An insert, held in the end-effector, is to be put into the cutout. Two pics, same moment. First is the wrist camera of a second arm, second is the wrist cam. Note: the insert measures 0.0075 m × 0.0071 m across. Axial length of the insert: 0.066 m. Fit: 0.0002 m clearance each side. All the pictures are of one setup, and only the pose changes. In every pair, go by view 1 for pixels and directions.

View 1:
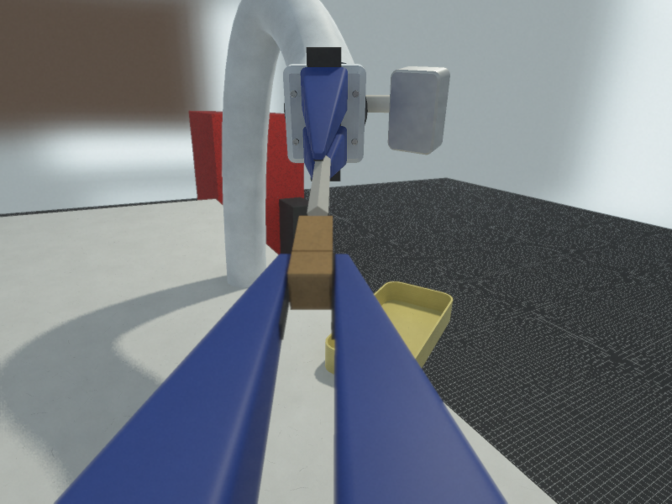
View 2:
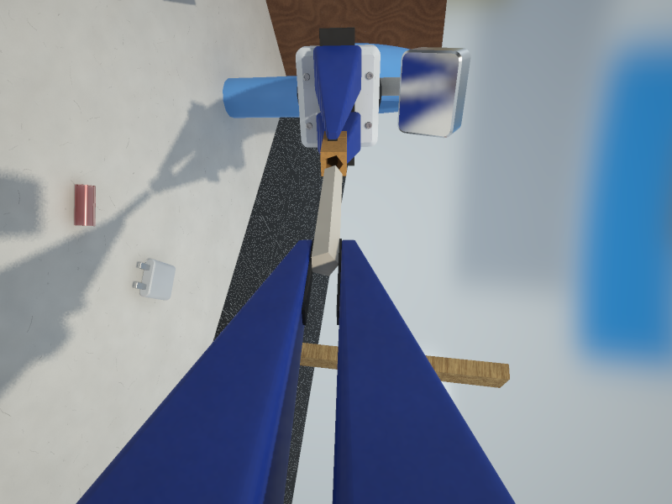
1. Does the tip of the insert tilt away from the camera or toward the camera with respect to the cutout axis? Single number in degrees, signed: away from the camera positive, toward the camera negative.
0
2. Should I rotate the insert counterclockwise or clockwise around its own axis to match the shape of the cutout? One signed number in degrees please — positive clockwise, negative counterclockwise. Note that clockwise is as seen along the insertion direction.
0
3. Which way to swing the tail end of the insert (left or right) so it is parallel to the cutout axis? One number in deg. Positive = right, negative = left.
0
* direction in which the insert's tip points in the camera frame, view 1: [0.00, 0.49, -0.87]

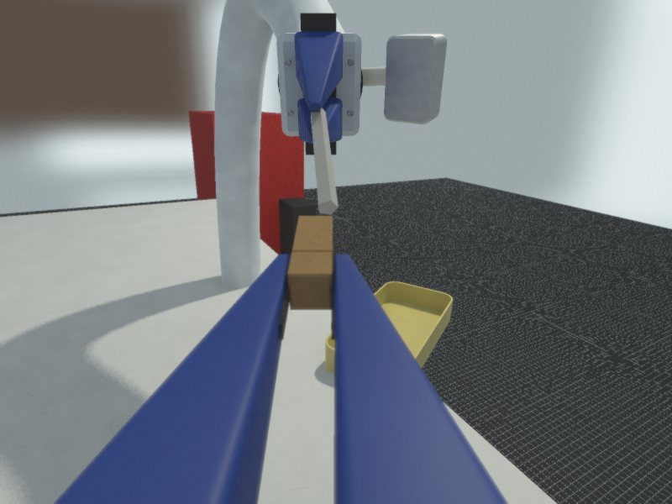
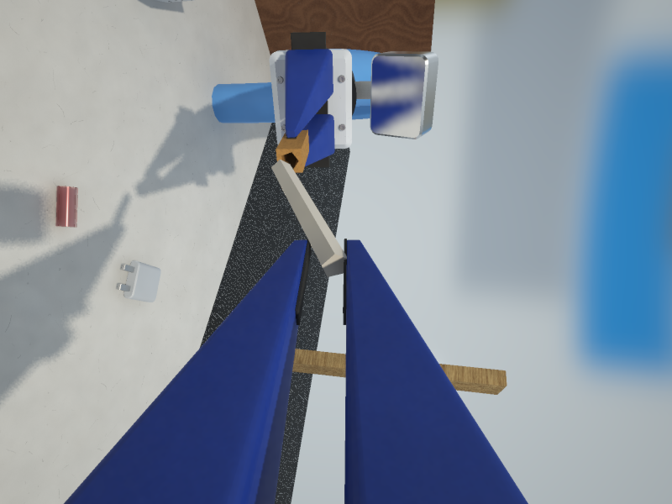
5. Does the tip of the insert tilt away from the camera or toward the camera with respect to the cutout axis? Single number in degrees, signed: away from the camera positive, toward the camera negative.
20
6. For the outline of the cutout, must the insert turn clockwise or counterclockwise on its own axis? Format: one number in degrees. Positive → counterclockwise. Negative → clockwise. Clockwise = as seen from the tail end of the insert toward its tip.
-19
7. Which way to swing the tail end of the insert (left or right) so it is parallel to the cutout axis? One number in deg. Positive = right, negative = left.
7
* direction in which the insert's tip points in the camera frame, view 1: [0.09, 0.76, -0.64]

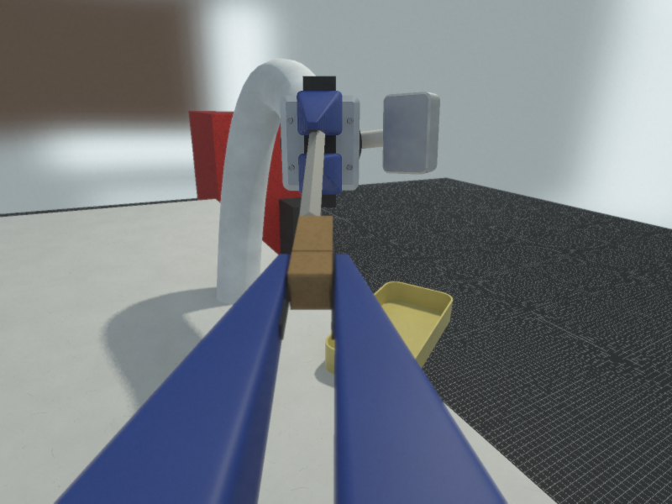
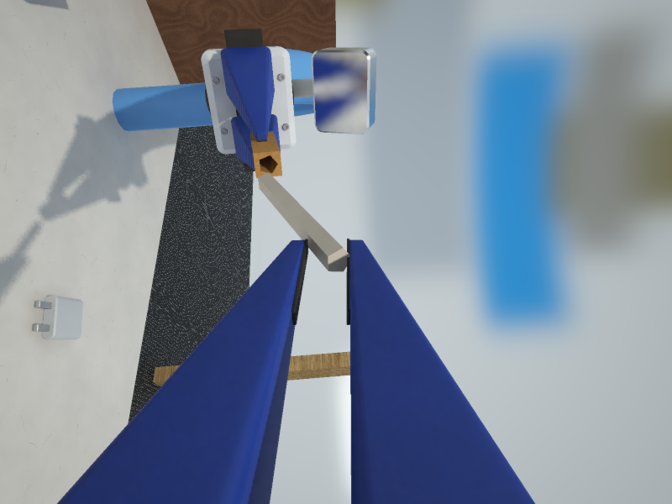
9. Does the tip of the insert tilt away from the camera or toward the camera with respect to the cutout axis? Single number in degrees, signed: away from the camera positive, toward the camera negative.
12
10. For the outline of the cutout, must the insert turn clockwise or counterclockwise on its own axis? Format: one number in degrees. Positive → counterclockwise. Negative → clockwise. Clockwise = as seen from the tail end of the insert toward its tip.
0
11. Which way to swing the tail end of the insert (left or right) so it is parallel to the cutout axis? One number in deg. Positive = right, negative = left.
1
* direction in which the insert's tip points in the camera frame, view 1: [0.00, 0.67, -0.74]

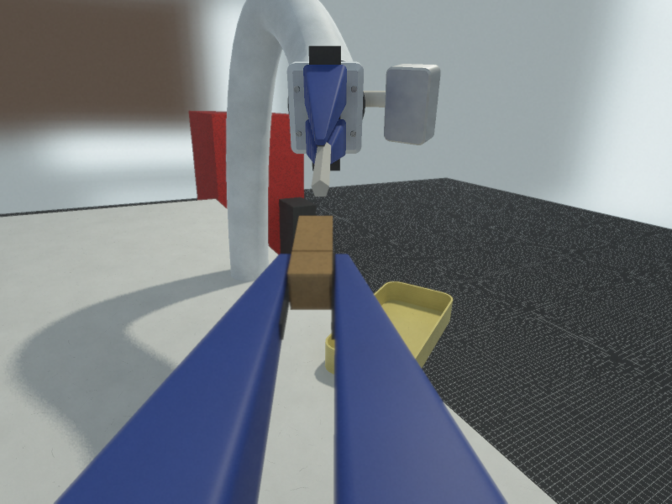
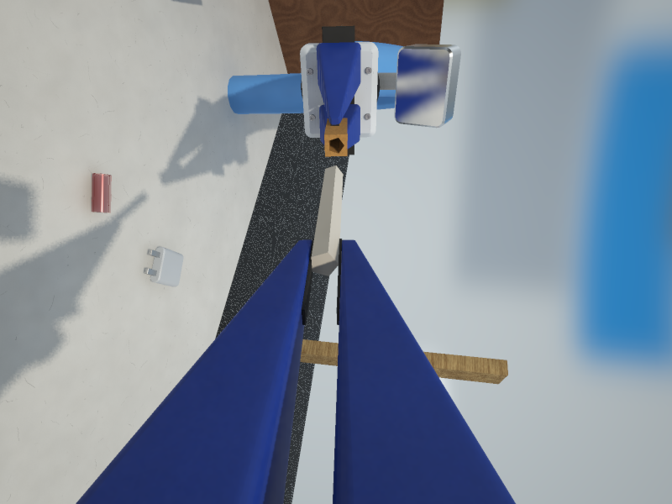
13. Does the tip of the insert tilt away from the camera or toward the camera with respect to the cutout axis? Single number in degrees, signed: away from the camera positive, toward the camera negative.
0
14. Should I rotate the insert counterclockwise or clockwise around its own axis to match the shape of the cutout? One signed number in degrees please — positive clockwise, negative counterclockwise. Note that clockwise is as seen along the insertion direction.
0
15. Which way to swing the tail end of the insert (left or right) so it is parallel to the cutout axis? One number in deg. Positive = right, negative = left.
0
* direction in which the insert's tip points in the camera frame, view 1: [0.00, 0.49, -0.87]

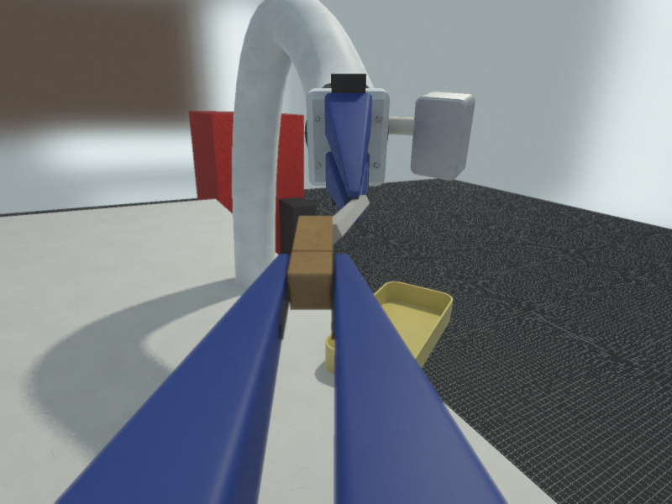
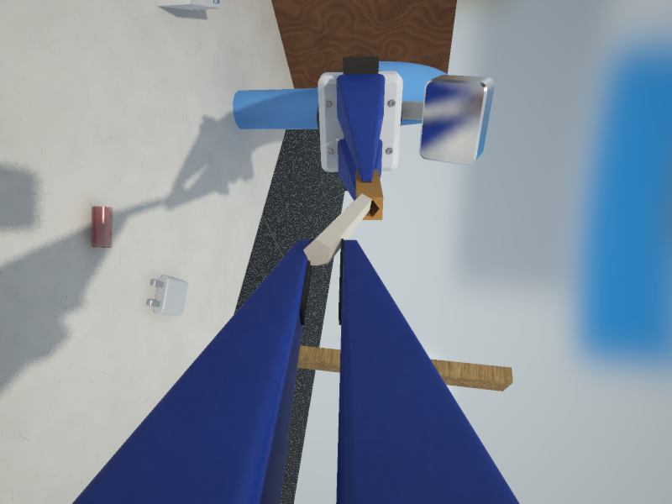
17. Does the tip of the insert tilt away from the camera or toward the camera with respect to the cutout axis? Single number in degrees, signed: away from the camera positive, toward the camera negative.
-12
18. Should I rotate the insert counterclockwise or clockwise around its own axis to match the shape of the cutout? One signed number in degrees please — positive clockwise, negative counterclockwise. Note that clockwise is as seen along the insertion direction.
27
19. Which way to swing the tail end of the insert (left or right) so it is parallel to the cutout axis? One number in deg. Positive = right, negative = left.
-13
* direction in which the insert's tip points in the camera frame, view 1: [-0.22, 0.28, -0.93]

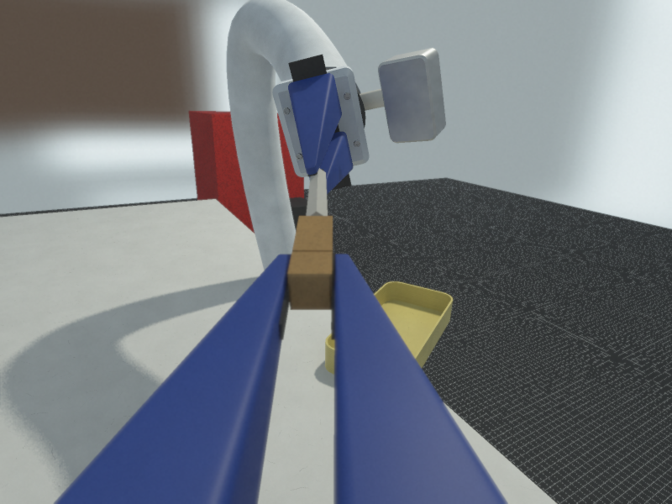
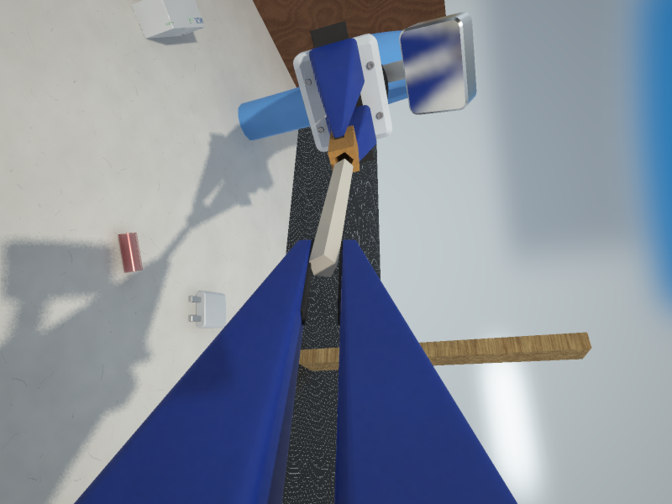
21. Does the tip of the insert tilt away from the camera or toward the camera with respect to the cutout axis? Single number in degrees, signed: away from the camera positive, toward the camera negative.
-5
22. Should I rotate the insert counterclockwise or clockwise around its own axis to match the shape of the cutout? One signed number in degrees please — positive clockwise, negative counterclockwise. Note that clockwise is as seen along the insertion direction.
-1
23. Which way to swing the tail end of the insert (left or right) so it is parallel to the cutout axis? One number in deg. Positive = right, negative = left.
1
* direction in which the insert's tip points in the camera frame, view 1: [0.03, 0.42, -0.91]
